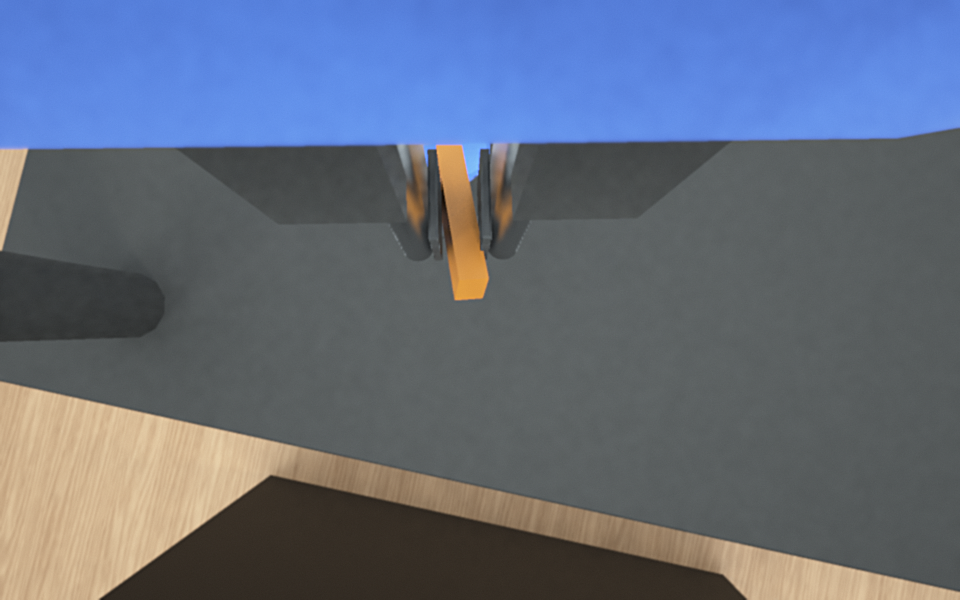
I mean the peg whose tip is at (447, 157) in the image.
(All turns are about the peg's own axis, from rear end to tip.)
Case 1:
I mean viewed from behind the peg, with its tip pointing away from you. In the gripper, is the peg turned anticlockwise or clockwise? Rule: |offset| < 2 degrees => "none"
Clockwise
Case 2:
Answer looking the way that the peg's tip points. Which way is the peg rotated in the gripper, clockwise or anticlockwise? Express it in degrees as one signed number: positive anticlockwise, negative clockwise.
-7
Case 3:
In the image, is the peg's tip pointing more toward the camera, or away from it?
Away
